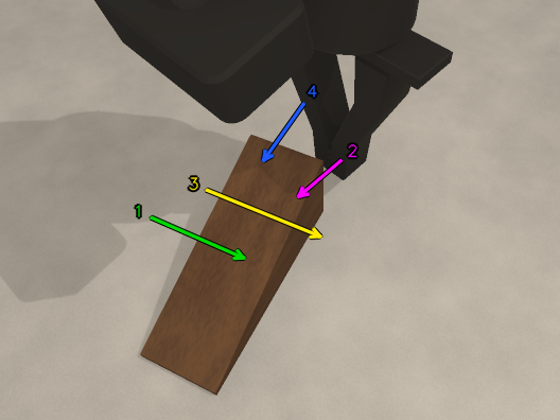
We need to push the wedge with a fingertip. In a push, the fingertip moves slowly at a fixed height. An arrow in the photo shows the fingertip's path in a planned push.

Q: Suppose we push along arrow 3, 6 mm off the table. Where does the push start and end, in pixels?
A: From [206, 190] to [320, 236]

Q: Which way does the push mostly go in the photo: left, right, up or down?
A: right

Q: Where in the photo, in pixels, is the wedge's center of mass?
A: [253, 237]

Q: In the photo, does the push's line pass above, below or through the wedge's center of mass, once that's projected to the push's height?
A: Above it

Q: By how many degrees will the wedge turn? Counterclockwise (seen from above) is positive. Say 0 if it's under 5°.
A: -56
